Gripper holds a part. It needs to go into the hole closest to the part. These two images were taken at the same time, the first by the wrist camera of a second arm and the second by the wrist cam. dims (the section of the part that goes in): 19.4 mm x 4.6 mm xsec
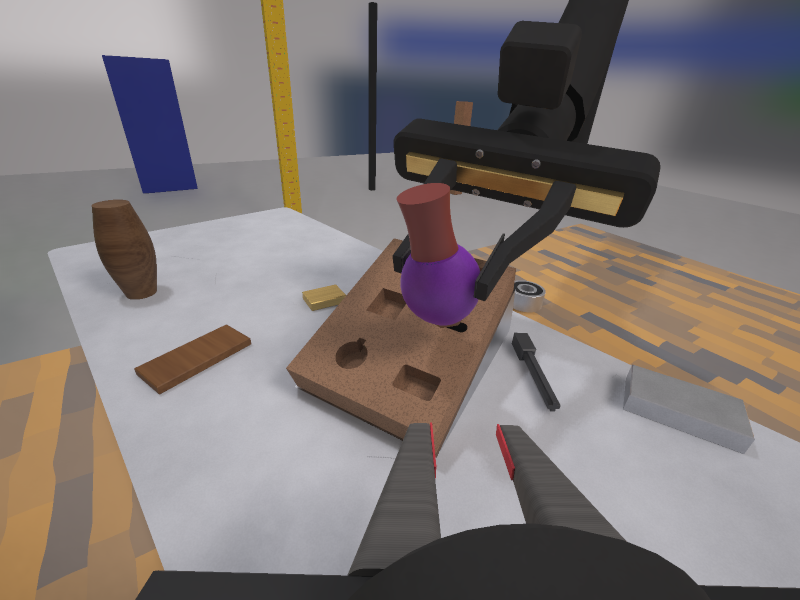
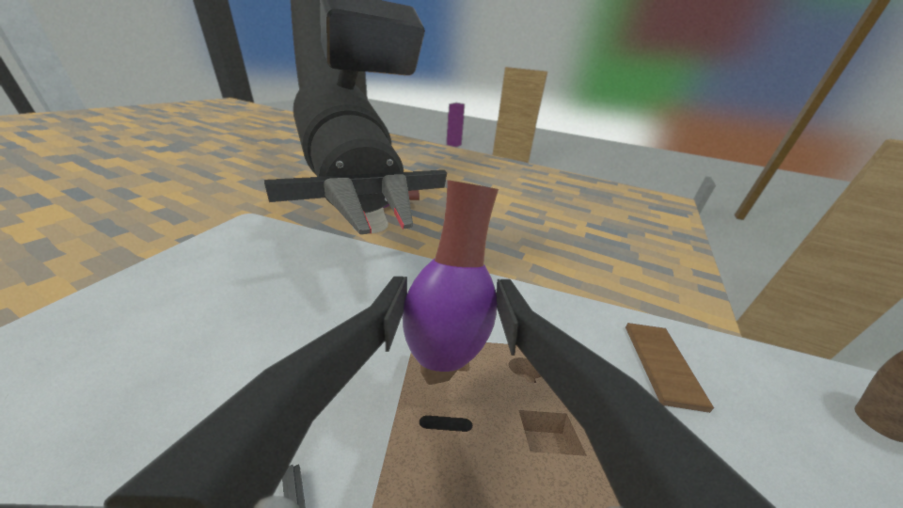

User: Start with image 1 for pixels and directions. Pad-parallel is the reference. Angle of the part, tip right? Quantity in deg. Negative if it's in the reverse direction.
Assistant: 8

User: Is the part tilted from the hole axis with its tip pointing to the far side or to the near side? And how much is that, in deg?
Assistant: Near side, 1°

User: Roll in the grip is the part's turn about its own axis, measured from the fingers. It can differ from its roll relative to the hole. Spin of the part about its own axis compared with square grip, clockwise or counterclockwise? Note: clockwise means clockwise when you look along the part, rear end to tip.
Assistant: Counterclockwise

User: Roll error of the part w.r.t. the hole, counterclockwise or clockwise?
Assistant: Counterclockwise

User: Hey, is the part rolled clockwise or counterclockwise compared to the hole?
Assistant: Counterclockwise

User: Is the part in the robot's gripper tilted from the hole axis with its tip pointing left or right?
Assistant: Right

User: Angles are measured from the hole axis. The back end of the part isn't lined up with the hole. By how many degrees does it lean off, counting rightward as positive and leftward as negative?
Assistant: -5°

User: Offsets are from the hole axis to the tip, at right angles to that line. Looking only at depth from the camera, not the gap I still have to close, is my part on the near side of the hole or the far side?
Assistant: It's on the near side.

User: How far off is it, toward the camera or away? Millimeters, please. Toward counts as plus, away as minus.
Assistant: +10.8 mm
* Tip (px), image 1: [449, 325]
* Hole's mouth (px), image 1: [449, 323]
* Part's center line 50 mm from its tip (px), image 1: [435, 256]
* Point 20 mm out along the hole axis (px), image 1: [448, 301]
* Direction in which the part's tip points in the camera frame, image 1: [0.22, 0.68, 0.70]
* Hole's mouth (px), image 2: [445, 423]
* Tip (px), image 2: [438, 381]
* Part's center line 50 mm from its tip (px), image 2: [458, 269]
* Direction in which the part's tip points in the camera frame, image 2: [-0.17, 0.96, 0.21]
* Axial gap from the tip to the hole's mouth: 12.1 mm
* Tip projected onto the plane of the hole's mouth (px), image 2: [436, 405]
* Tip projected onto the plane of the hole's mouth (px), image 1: [449, 338]

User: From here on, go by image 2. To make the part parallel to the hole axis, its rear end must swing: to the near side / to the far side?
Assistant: Near side

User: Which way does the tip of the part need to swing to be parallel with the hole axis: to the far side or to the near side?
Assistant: Far side
